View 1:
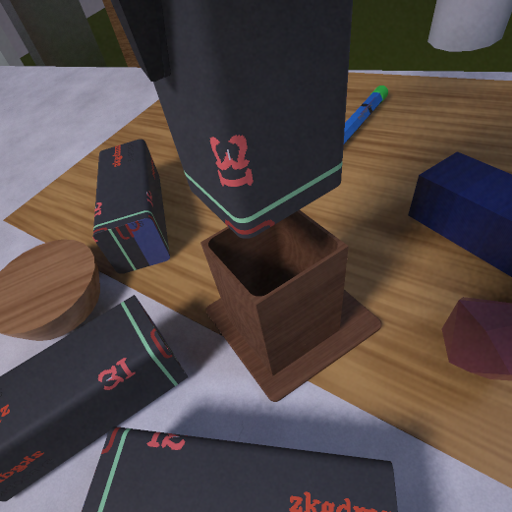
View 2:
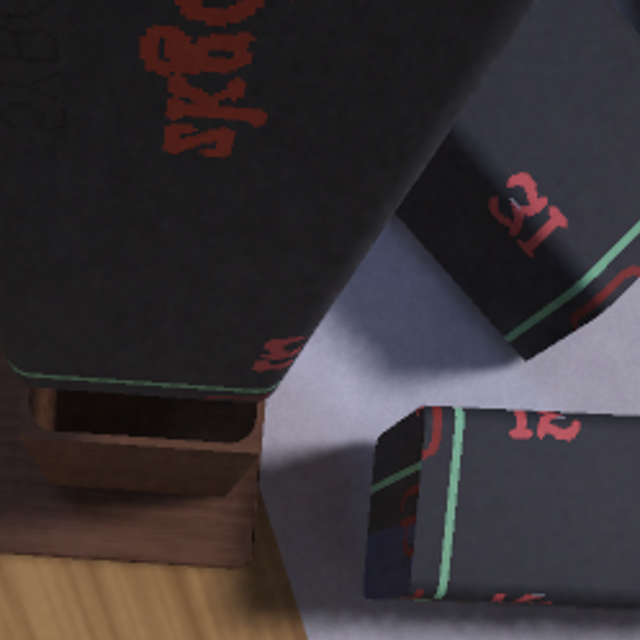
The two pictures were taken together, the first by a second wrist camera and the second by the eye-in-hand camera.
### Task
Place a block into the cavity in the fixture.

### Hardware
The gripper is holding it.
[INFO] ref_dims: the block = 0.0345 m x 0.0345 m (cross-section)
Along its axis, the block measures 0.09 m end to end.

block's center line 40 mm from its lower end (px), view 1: [236, 24]
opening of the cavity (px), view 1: [269, 243]
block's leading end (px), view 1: [260, 184]
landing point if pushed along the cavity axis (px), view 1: [269, 244]
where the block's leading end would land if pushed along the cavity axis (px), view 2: [148, 314]
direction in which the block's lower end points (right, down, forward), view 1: [0.21, 0.59, 0.78]
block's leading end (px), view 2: [152, 248]
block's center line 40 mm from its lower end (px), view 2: [165, 54]
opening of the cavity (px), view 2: [148, 315]
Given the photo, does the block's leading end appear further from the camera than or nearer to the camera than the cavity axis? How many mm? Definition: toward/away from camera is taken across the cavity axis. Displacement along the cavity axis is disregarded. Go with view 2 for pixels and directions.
0 mm
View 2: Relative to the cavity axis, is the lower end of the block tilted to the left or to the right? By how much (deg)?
0°
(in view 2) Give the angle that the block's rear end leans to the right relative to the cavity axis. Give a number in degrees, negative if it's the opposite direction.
0
